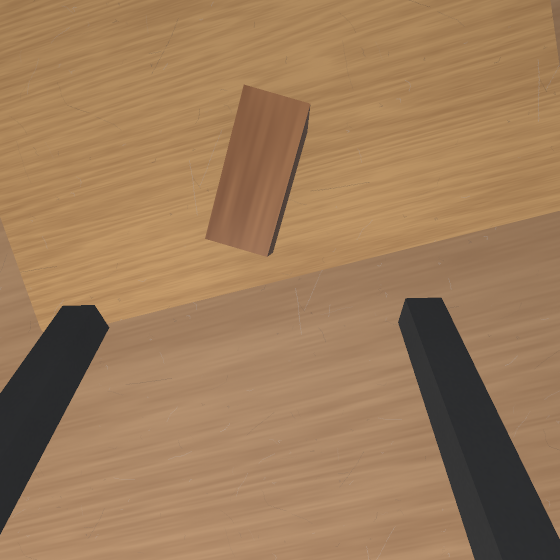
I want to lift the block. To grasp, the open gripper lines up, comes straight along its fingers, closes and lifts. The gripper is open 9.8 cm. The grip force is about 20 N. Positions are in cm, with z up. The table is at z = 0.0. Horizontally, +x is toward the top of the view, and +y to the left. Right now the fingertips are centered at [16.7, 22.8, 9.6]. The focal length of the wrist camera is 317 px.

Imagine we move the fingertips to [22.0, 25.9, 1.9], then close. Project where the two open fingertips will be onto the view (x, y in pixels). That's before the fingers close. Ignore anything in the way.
[124, 187] and [300, 180]

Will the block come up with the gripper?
Yes.

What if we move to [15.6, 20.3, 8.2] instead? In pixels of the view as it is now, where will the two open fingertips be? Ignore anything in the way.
[192, 334] and [458, 330]

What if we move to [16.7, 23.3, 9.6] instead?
[88, 314] and [383, 308]
